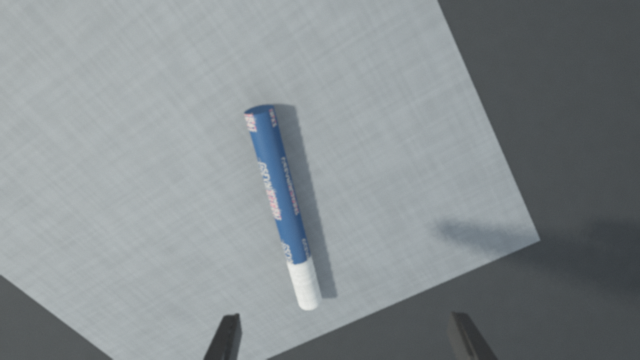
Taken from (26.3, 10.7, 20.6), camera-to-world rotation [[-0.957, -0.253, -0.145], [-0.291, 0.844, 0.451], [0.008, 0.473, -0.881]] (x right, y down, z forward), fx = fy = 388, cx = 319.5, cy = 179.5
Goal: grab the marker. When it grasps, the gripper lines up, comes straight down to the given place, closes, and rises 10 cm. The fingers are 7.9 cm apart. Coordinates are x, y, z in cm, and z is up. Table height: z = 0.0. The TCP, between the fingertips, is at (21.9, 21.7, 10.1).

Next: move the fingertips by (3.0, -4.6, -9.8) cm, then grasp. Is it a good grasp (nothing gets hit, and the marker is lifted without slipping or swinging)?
Yes.

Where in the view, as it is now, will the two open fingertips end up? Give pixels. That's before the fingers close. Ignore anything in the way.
(233, 108) and (380, 107)

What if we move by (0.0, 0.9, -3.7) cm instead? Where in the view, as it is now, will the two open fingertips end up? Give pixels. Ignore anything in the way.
(251, 272) and (416, 271)

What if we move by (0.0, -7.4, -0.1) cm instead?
(291, 151) and (557, 149)

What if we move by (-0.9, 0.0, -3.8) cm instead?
(273, 261) and (441, 260)
